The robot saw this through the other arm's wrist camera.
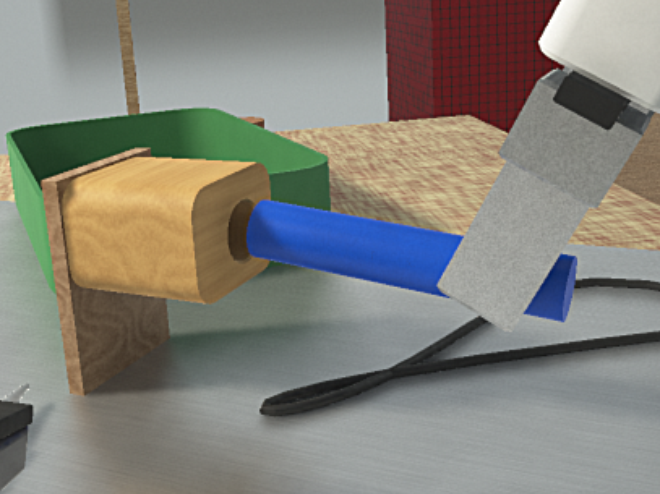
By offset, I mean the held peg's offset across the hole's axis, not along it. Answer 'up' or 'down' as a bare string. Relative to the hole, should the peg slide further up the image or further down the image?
down
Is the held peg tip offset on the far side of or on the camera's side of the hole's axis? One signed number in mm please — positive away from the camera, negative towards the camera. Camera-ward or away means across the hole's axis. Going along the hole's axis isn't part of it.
-5.8
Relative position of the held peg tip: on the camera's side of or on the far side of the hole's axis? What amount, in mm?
camera's side, 5.8 mm
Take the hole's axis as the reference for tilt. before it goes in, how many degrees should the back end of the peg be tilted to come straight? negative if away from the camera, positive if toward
+2.9°
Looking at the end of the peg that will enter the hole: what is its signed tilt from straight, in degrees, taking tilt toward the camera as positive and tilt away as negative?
2.9°
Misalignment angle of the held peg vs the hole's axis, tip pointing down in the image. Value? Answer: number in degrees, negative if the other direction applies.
-5.7
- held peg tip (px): (260,228)
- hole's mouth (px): (244,231)
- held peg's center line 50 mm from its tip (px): (424,260)
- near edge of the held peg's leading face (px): (247,227)
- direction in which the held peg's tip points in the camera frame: [-0.90, -0.17, 0.41]
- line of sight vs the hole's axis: 60.5°
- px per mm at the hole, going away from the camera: 1.6
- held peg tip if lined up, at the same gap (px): (269,233)
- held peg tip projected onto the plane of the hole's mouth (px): (235,226)
